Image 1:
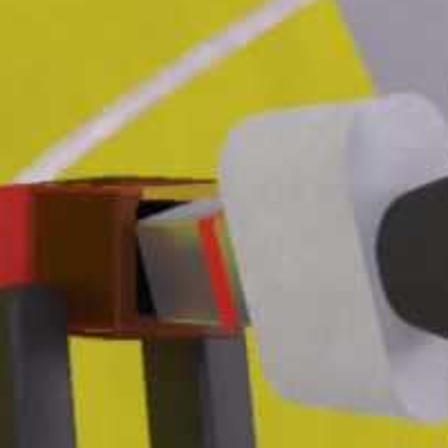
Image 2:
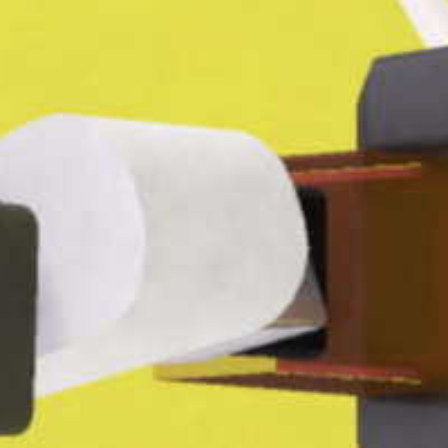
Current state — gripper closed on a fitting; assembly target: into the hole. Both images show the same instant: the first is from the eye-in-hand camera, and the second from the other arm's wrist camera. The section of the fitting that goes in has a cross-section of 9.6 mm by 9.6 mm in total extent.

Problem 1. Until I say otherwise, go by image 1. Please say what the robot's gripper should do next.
Twist the fitting 17° clockwise, as seen from its rear end. Then push it straight in.
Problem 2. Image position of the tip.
(183, 257)
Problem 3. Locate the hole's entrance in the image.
(182, 258)
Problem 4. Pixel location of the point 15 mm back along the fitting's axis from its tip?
(305, 258)
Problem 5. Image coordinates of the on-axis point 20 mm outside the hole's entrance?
(352, 259)
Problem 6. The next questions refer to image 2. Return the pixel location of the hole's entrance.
(247, 273)
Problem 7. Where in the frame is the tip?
(244, 273)
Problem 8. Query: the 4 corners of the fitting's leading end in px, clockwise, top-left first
(169, 230), (287, 184), (328, 322), (204, 358)
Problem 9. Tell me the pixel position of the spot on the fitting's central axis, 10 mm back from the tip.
(147, 274)
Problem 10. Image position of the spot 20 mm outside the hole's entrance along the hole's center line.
(39, 273)
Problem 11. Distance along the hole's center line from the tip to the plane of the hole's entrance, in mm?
0.2 mm
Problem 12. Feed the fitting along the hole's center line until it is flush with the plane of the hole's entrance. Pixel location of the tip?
(246, 273)
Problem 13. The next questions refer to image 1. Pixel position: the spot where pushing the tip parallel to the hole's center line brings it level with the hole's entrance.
(182, 257)
